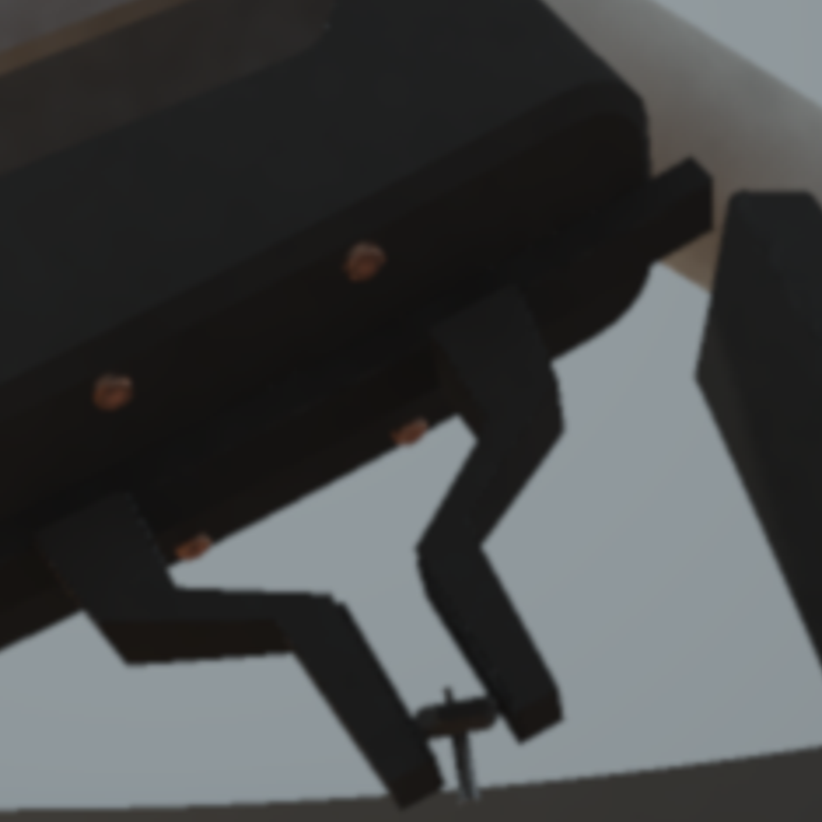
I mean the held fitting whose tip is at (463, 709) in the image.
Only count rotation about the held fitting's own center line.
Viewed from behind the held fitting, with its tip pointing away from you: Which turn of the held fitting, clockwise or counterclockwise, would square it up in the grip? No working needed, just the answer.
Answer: clockwise
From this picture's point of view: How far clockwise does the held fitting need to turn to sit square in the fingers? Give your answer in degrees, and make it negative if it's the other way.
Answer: -19
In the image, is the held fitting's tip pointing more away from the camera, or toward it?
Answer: toward
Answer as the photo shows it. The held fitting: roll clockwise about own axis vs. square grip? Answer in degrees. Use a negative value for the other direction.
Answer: 19
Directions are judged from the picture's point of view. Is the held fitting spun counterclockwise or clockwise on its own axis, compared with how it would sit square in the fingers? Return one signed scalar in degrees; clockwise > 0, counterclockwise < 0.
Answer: 19
